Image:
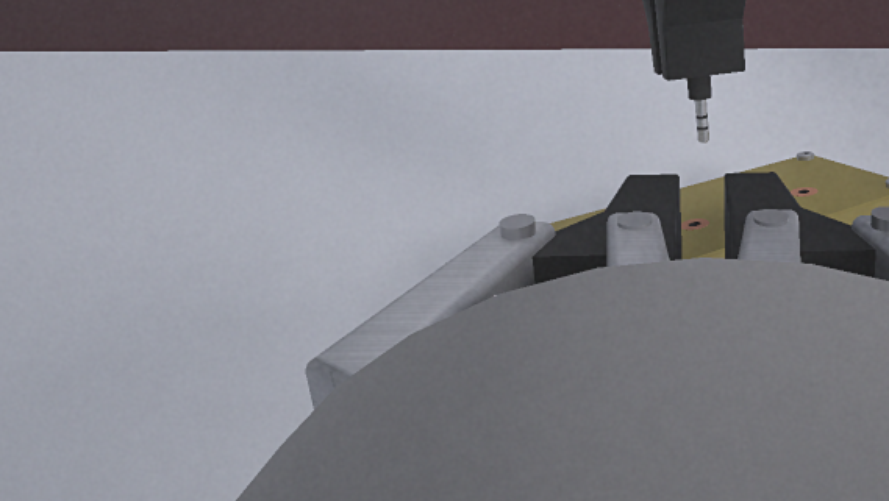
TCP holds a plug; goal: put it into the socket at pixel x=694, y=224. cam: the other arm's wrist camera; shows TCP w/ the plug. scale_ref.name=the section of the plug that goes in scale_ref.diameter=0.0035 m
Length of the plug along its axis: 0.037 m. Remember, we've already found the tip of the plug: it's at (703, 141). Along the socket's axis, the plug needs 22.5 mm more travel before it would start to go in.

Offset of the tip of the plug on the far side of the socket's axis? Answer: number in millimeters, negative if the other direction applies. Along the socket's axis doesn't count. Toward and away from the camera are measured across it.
8.3

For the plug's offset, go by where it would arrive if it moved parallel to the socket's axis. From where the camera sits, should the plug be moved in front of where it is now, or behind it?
in front

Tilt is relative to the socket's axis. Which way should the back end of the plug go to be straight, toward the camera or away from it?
Away from the camera, by 6.2°.

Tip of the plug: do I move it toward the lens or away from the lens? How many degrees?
Toward the lens, 6.2°
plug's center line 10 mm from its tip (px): (701, 110)
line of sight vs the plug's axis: 70.4°
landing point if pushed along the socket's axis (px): (713, 212)
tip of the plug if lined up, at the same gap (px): (684, 151)
